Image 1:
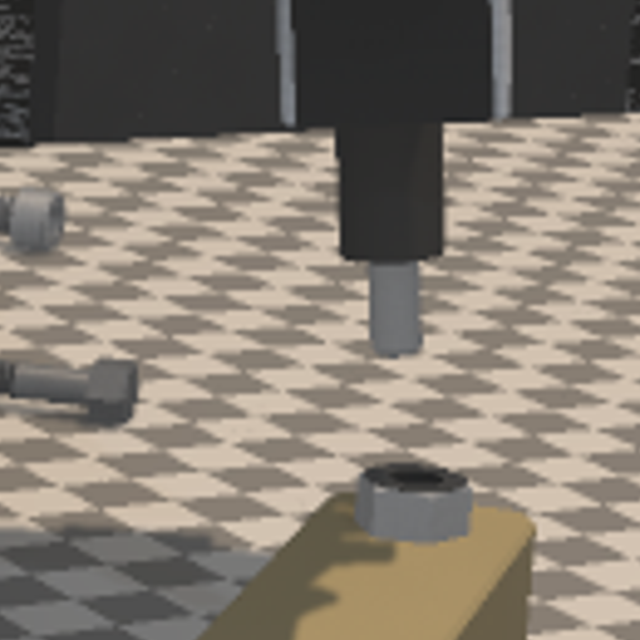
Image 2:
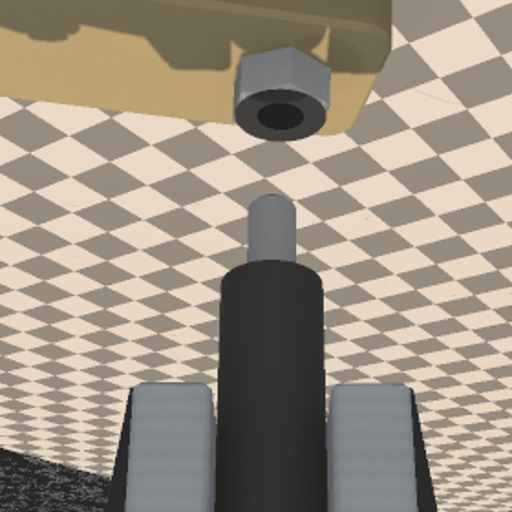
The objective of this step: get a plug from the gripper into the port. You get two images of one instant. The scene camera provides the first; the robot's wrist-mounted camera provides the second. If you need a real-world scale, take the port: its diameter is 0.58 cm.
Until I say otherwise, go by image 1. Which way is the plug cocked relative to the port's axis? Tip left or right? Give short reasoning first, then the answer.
Tip at (396, 354)
20 mm back along its center line: (390, 169)
If it were straight, that would be at (411, 170)
The difference has a component of 21.7 px left
At about 9.51 px/mm, that's 21.7 / 9.51 = 2.3 mm
Its back end leans asin(2.3 / 20) = 7° that way, so its tip points right
So: right
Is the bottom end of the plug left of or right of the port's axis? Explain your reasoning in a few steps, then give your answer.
Tip at (396, 354), port at (415, 478)
Gap along the axis ≈ 13.6 mm
Pushed straight in, it lands at (387, 477)
Its miss has a component of 28.8 px left
Scale that way ≈ 9.39 px/mm
Offset = 28.8 / 9.39 = 3.1 mm
So: left
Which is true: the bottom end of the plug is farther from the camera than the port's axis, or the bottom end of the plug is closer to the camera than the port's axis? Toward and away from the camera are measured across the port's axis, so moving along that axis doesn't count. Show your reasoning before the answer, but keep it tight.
Image 1: tip at (396, 354), port at (415, 478)
Image 2: tip at (271, 203), port at (280, 116)
Let g be the gap along the axis, d the offset away from image 1's camera, and s the offset to the right in image 1
s ≈ -3.1 mm
In image 1 it looks 12.9 mm out along the axis: 0.96 g + 0.27 d = 12.9
In image 2 it looks -0.7 mm across the axis (right is positive): 1.0 d + 0.02 s = -0.7
Solving: g = 13.6 mm, d = -0.6 mm
So: closer
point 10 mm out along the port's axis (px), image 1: (423, 387)
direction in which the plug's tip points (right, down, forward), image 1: [0.02, 0.99, 0.15]
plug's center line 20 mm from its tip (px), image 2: (271, 360)
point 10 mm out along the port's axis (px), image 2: (278, 189)
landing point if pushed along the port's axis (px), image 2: (274, 101)
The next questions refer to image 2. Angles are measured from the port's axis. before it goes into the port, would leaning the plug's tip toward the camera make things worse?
no
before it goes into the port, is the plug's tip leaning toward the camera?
no
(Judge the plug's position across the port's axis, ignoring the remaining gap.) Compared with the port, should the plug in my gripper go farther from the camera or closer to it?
It should go farther from the camera.
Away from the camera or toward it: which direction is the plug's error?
Toward the camera.
